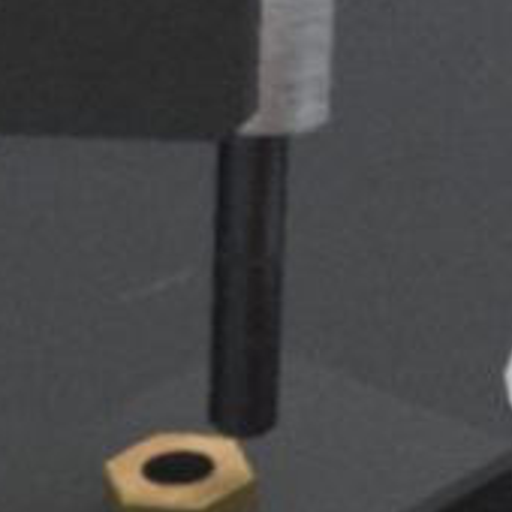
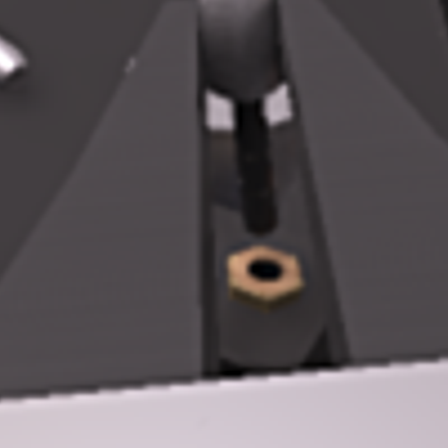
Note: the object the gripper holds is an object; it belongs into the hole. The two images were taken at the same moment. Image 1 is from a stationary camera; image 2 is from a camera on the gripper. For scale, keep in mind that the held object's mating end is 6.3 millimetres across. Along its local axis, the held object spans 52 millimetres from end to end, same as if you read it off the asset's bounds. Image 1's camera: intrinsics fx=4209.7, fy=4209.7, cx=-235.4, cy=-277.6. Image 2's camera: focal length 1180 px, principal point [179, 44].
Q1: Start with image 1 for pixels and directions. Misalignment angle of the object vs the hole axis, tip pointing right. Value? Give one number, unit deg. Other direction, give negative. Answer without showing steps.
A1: -7
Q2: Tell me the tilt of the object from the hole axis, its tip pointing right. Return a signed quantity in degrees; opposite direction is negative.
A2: -7
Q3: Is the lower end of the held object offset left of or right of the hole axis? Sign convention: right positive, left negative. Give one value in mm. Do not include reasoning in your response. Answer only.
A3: 6.2
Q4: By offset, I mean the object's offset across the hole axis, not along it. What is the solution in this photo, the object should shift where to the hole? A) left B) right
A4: A
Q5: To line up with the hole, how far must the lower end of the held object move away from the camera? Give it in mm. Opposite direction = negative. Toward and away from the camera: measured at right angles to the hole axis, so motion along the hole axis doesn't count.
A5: 1.5
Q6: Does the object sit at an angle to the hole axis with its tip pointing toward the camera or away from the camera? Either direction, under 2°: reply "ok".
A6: Toward
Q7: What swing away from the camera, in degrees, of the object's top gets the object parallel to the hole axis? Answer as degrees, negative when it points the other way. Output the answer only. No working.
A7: -8
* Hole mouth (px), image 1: [178, 468]
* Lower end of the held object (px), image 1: [242, 430]
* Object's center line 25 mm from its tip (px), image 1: [251, 166]
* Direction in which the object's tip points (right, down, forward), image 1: [-0.01, 0.98, 0.19]
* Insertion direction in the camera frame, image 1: [0.12, 0.94, 0.31]
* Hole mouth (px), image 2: [265, 270]
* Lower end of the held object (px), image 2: [261, 229]
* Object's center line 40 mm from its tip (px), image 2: [240, 30]
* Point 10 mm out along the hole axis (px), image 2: [270, 225]
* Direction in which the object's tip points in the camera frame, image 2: [0.12, 0.90, 0.41]
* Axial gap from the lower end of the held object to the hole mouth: 4.2 mm
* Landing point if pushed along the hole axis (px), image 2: [259, 247]
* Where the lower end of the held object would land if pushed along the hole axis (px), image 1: [246, 470]
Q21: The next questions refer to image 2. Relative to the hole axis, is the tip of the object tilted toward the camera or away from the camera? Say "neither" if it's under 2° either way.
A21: Toward
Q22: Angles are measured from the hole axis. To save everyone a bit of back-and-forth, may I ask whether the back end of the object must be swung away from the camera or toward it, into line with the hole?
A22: Toward
